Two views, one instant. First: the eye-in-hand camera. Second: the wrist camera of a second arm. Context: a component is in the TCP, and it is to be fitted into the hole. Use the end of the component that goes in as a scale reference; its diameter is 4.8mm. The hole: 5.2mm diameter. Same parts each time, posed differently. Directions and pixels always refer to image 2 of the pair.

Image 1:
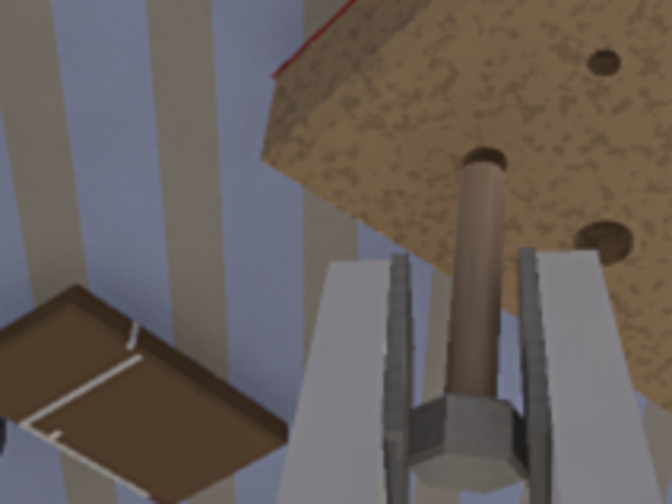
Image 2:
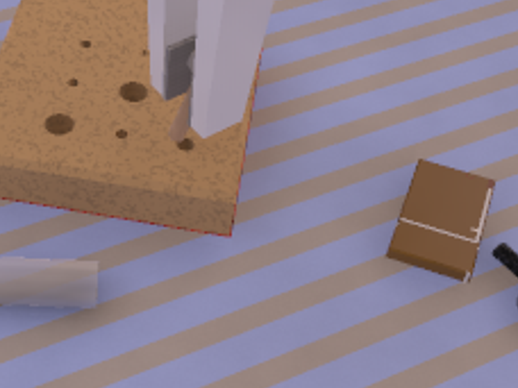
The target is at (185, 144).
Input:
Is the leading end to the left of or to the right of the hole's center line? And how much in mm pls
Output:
left, 3.0 mm
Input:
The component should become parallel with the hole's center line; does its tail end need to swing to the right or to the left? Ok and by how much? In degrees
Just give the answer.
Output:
left, 15 deg
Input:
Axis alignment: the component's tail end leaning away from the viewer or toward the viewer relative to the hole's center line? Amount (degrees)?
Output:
away, 6 deg
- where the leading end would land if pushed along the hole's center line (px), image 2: (173, 149)
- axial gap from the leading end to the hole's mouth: 4.9 mm

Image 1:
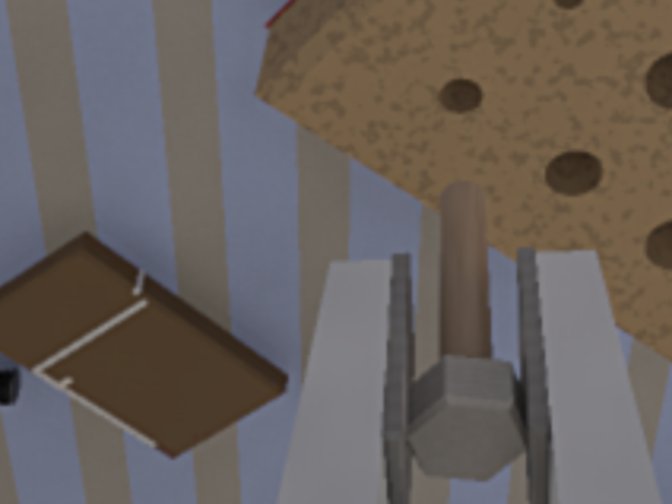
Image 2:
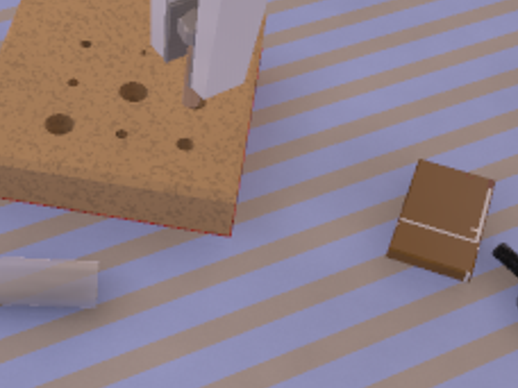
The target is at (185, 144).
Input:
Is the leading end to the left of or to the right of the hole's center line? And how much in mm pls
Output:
0.0 mm
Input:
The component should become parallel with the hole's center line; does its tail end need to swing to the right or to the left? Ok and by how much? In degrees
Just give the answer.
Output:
0 deg
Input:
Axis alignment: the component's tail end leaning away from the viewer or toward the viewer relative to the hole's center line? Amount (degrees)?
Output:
0 deg
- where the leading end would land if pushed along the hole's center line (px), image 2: (185, 144)
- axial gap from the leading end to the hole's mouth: 15.4 mm

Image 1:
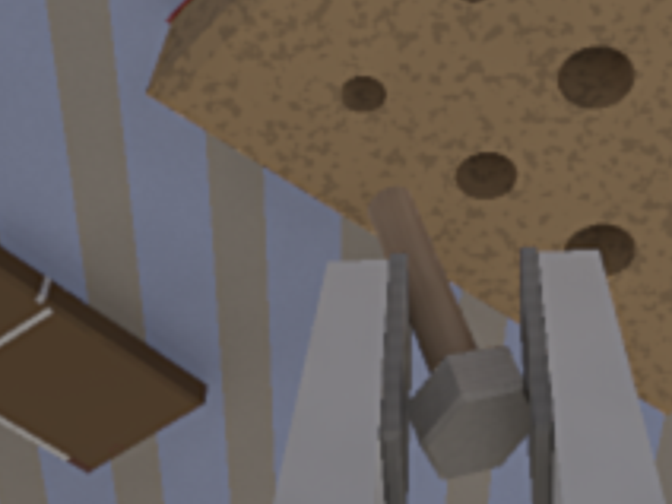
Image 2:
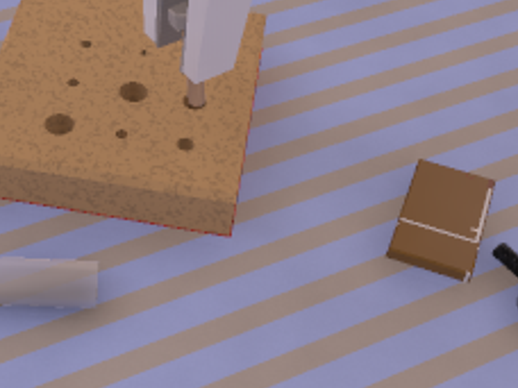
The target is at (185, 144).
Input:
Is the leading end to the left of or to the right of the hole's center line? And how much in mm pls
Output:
right, 1.9 mm
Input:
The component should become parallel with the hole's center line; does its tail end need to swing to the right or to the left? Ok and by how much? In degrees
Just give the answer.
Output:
right, 11 deg
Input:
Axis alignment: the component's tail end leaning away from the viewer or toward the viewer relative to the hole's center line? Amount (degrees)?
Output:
away, 16 deg
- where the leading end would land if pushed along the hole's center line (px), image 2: (193, 131)
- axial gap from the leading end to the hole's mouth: 10.8 mm

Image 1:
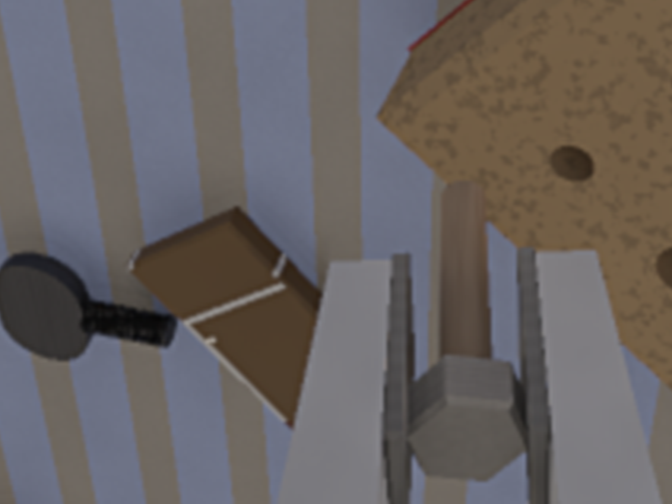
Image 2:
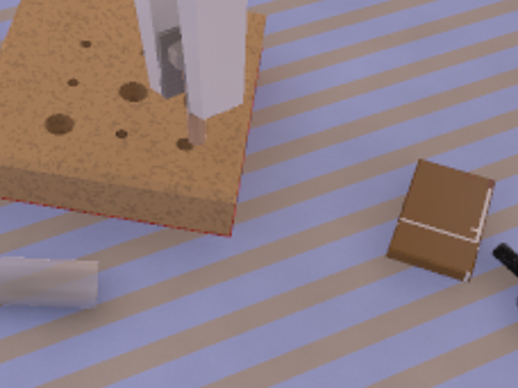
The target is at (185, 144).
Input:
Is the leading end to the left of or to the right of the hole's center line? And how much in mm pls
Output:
right, 3.4 mm
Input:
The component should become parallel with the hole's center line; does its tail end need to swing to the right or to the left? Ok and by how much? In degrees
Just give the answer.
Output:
right, 11 deg
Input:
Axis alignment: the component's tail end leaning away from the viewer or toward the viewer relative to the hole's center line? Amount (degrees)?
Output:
away, 14 deg
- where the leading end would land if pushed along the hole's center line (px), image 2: (193, 169)
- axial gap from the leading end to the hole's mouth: 10.9 mm

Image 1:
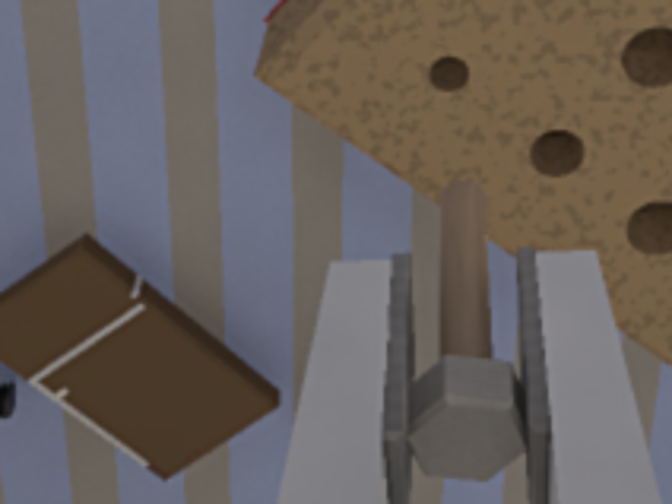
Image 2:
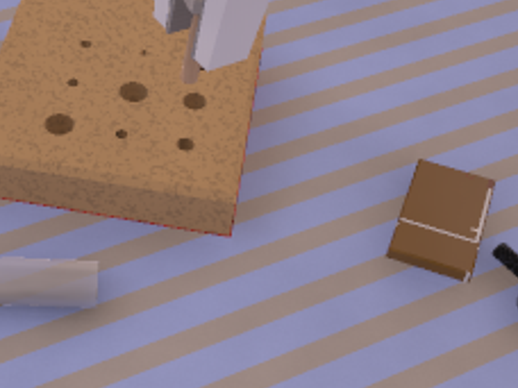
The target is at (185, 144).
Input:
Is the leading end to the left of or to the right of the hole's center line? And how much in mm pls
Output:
left, 1.3 mm
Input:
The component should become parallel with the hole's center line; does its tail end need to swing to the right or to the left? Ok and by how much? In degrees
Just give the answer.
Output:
left, 5 deg
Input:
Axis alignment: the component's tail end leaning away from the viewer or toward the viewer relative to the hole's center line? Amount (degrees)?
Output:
away, 3 deg
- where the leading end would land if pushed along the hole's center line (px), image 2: (180, 142)
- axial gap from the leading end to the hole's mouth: 23.2 mm

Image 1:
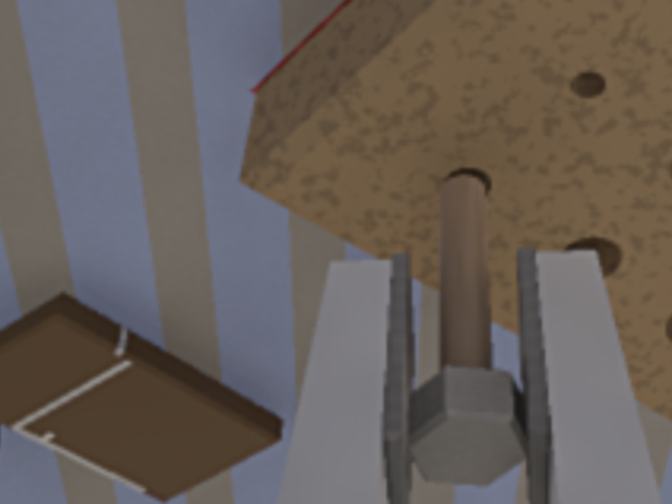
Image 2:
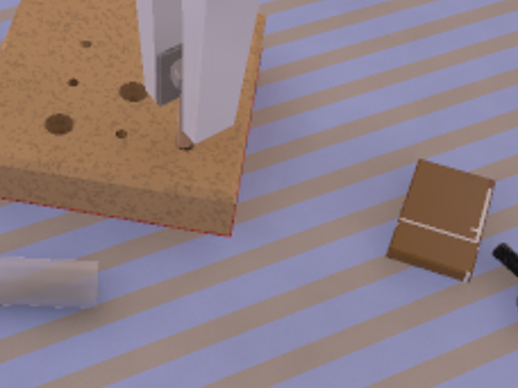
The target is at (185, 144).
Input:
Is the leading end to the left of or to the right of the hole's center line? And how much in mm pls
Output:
left, 0.6 mm
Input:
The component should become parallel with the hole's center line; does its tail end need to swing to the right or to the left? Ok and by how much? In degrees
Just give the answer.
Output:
0 deg
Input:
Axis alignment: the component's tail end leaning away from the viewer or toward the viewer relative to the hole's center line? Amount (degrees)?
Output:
0 deg
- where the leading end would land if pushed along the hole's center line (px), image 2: (182, 146)
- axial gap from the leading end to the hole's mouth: 1.3 mm
